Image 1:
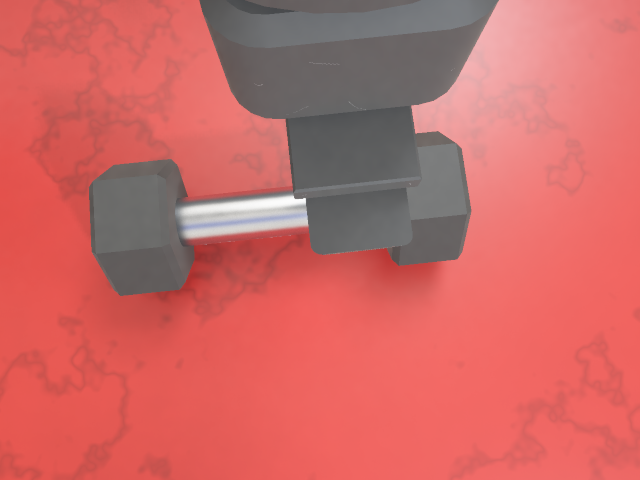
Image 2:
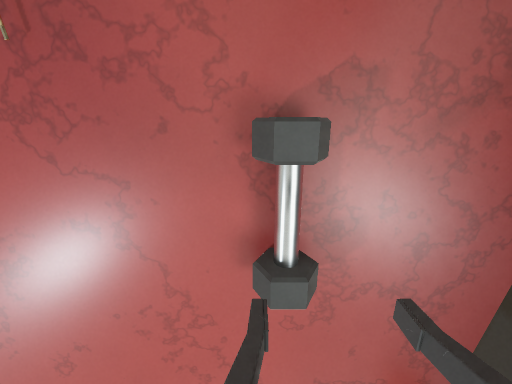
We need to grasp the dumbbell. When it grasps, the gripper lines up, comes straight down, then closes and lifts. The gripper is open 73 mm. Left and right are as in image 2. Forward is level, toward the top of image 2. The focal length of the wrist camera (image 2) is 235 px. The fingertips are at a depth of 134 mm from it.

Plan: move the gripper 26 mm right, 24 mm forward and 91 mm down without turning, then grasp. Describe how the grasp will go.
A finger hits the dumbbell on the way in.

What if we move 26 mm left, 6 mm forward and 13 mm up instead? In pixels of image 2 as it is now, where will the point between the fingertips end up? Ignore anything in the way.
[289, 318]

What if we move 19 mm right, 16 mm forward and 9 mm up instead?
[374, 296]
